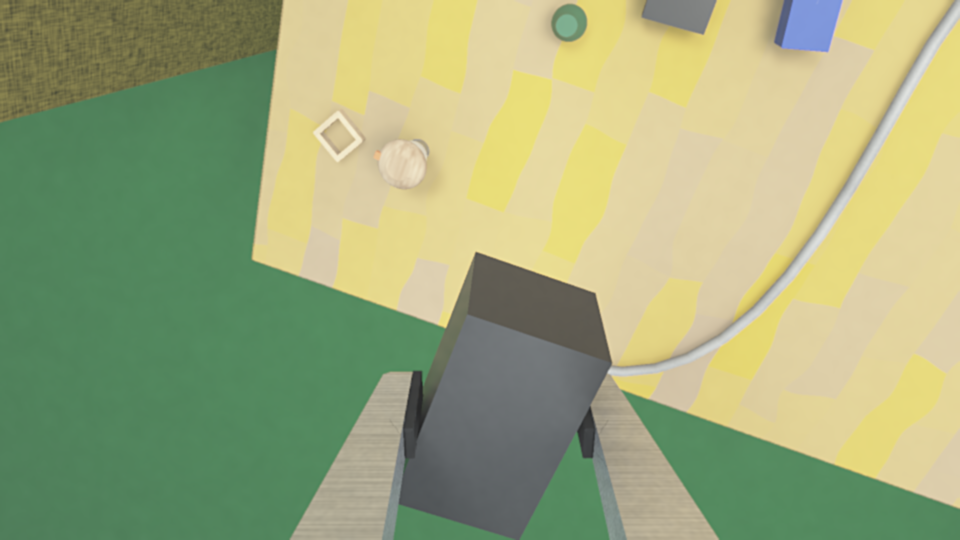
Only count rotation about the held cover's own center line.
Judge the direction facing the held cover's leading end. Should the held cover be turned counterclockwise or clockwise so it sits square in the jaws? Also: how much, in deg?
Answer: Clockwise, 20 degrees

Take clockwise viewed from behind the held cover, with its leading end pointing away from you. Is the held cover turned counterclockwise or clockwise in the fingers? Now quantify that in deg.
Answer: Clockwise, 20 degrees

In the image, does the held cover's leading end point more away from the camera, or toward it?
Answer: Away

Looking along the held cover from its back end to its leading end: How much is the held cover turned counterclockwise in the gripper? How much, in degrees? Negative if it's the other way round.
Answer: -20

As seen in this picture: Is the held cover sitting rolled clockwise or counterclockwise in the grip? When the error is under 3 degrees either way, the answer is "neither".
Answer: Clockwise
